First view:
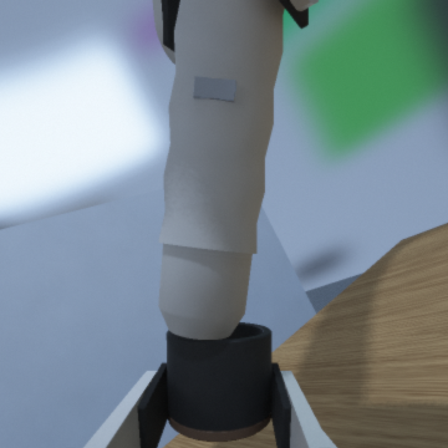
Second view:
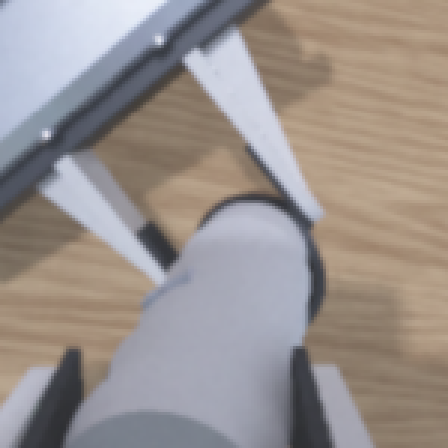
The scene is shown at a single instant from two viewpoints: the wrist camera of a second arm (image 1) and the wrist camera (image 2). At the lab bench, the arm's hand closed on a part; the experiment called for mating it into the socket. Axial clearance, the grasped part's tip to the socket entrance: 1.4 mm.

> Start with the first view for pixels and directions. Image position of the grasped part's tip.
(200, 330)
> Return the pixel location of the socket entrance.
(219, 329)
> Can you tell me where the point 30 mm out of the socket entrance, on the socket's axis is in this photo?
(219, 231)
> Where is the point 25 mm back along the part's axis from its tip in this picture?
(209, 241)
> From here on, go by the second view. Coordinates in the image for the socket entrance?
(256, 284)
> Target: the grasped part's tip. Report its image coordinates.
(253, 247)
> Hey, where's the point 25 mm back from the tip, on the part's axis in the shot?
(240, 284)
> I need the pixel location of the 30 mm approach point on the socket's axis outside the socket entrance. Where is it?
(263, 335)
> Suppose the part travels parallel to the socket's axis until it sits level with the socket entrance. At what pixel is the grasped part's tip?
(253, 245)
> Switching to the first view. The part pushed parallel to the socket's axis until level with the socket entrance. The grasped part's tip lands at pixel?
(200, 334)
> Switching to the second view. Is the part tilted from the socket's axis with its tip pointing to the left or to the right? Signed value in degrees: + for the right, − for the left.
8
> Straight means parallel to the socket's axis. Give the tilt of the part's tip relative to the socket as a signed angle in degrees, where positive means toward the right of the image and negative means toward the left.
+8°
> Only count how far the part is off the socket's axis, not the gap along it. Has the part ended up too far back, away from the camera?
No
